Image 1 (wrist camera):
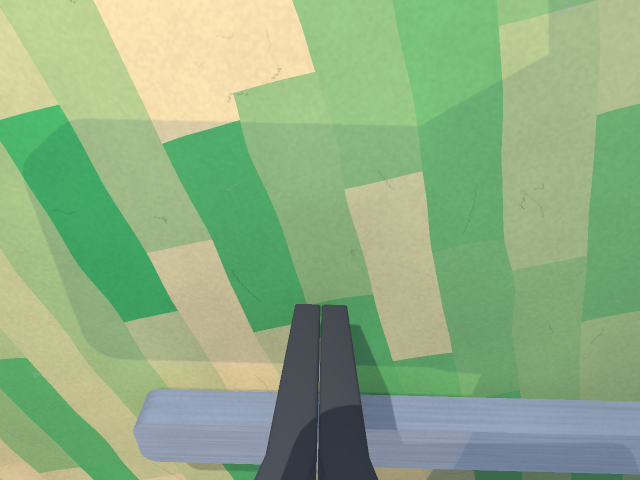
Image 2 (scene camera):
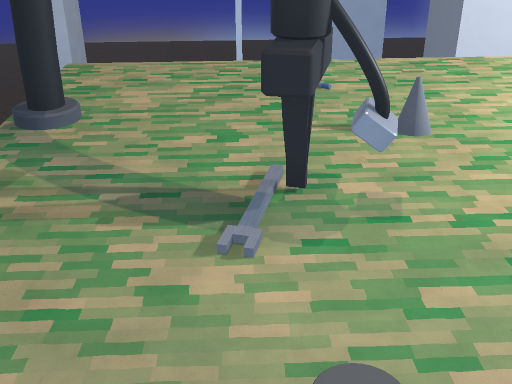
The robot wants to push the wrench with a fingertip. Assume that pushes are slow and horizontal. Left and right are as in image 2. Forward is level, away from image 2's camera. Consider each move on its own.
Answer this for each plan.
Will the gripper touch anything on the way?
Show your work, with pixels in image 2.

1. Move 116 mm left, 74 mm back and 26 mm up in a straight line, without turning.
Path of the gripper's tip: (296, 185) to (172, 196)
Height above the table: 4 mm to 31 mm
After 16 mm, a finger hits the wrench at (275, 183).
Answer: Yes.

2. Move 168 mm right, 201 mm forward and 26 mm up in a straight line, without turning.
Path of the gripper's tip: (296, 185) to (413, 101)
Height above the table: 4 mm to 30 mm
After 218 mm, a finger hits the plastic cone at (405, 112).
Answer: Yes.

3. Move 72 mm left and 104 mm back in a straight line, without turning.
Path of the gripper's tip: (296, 185) to (220, 238)
Height above the table: 4 mm to 4 mm
After 30 mm, a finger hits the wrench at (271, 189).
Answer: Yes.
